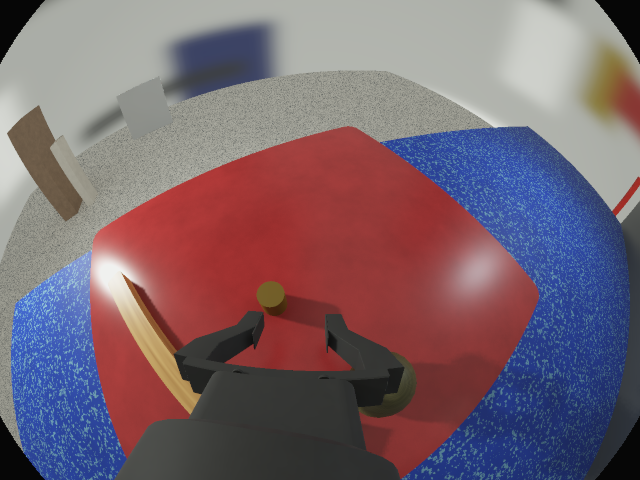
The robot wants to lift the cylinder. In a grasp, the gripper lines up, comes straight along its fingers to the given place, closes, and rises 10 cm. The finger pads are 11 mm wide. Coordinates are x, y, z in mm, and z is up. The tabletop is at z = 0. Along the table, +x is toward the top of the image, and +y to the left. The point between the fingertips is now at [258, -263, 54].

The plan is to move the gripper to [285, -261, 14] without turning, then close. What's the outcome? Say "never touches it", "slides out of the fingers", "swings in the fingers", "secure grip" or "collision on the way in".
collision on the way in

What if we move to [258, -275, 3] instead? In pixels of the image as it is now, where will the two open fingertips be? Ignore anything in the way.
[289, 336] and [335, 336]

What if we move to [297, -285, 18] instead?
[301, 289] and [347, 289]

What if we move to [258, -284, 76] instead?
[293, 310] and [363, 311]

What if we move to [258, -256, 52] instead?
[255, 319] and [314, 322]
